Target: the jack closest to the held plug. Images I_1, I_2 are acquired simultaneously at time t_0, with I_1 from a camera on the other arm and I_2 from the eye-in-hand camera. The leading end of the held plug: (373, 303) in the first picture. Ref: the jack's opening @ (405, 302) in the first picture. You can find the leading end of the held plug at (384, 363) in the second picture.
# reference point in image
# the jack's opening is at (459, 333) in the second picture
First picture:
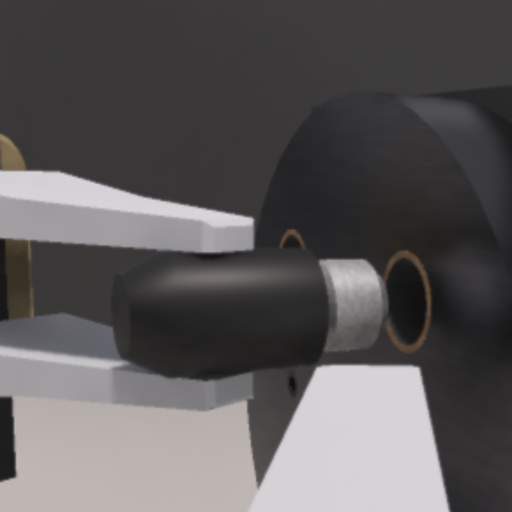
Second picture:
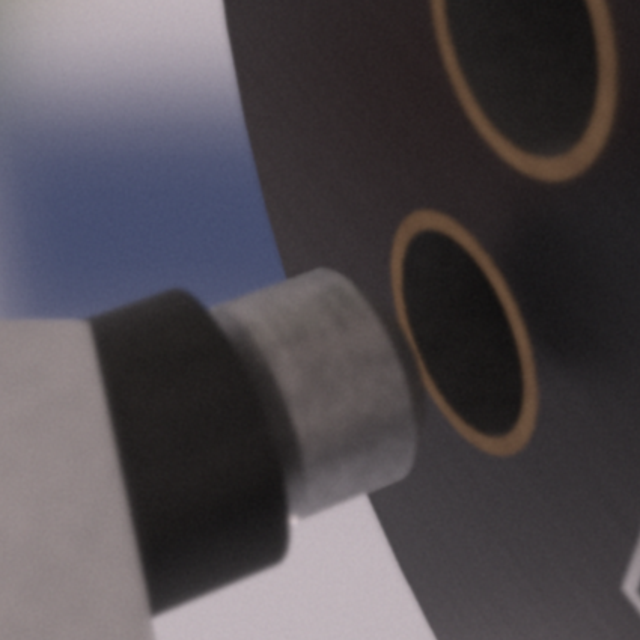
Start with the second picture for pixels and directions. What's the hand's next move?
It's lined up and straight, so guide it straight in.
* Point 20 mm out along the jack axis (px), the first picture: (309, 307)
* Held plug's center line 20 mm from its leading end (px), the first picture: (273, 308)
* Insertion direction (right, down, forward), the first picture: [0.84, -0.06, 0.54]
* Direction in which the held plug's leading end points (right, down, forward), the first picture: [0.84, -0.06, 0.54]
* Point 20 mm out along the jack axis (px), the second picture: (230, 421)
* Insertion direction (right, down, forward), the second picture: [0.90, -0.31, 0.30]
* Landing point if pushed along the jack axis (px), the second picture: (459, 334)
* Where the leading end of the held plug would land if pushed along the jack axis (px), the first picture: (405, 301)
